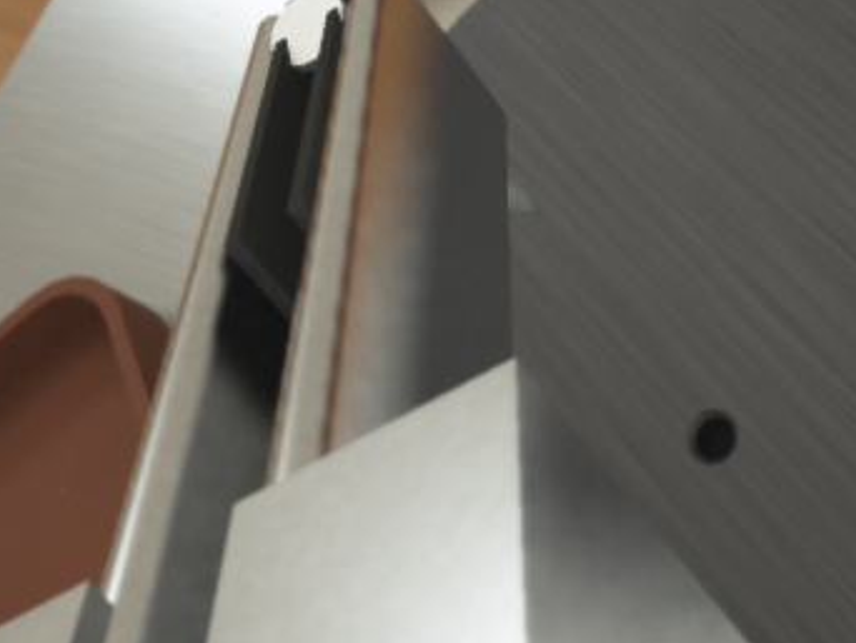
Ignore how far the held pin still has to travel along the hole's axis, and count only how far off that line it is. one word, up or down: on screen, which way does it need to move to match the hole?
down
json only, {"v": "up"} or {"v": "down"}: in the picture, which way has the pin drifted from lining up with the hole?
{"v": "up"}
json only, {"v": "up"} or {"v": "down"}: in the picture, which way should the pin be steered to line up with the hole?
{"v": "down"}
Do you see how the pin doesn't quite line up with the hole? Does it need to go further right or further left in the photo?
It needs to go further left.
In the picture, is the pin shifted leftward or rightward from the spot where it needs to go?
It's shifted rightward.
